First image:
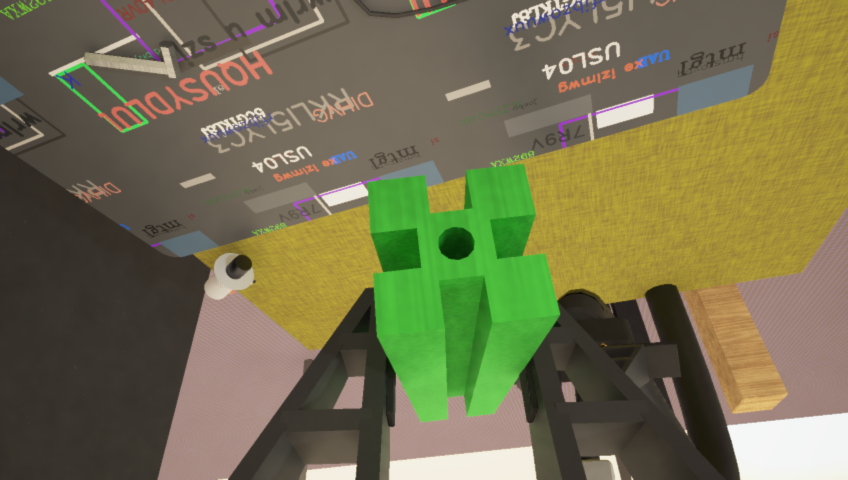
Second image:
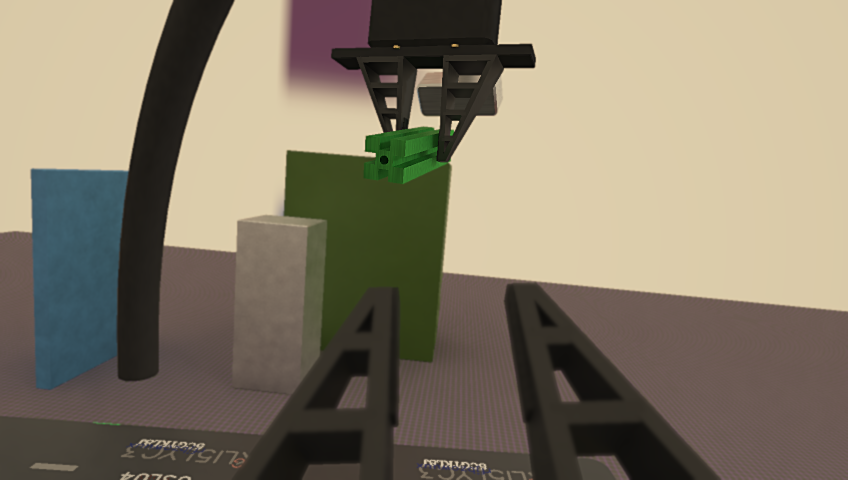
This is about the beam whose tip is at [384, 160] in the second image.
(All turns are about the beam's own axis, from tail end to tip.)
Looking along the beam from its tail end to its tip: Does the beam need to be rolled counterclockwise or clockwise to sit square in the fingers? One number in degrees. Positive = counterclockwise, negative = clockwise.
-5
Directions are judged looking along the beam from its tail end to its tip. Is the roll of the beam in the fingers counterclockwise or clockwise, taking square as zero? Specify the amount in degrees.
counterclockwise, 5 degrees
